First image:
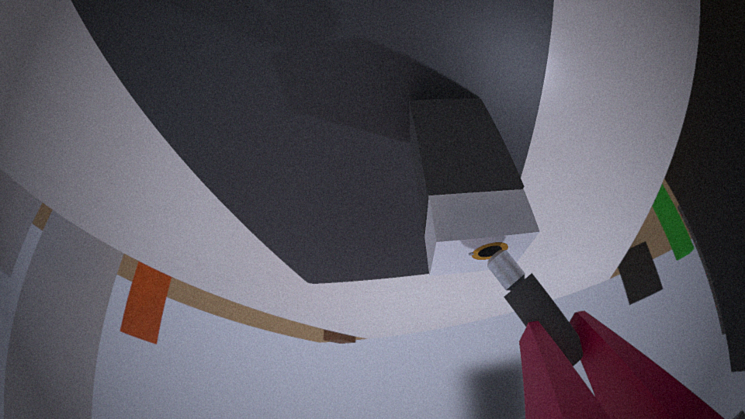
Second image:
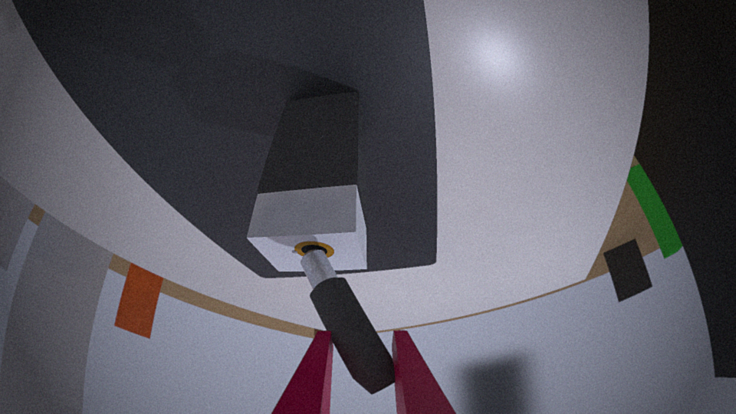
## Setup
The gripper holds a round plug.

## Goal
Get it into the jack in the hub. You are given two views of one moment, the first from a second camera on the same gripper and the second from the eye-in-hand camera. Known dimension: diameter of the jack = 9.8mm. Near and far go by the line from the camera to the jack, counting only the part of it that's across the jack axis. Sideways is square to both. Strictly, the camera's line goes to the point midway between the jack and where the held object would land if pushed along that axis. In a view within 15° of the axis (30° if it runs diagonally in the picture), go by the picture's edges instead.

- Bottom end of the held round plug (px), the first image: [494, 255]
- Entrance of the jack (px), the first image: [489, 251]
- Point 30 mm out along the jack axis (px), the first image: [505, 328]
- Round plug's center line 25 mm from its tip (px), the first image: [535, 308]
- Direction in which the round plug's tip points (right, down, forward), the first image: [-0.49, -0.70, 0.52]
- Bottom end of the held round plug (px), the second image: [311, 255]
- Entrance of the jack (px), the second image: [314, 250]
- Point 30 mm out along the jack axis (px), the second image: [308, 332]
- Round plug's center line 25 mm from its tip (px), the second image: [343, 317]
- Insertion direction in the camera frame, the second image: [-0.01, -0.82, 0.58]
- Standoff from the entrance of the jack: 3.4 mm
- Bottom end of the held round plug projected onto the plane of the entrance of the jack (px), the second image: [311, 246]
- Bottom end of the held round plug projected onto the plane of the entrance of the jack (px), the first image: [492, 247]
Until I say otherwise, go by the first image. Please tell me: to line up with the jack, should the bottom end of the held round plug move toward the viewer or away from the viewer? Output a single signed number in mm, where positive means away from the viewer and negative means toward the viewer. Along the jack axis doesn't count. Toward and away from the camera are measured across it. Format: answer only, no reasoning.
+3.1
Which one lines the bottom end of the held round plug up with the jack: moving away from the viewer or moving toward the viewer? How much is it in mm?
3.1 mm away
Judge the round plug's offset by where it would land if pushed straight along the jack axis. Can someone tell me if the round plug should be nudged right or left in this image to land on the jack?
It should be nudged left.
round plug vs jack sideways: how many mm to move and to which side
1.3 mm, left
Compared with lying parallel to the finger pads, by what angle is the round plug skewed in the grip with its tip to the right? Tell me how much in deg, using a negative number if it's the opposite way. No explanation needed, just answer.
-28.4
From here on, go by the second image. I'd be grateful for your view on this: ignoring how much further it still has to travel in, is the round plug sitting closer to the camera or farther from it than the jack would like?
closer
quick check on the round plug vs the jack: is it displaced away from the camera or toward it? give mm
toward the camera, 3.3 mm
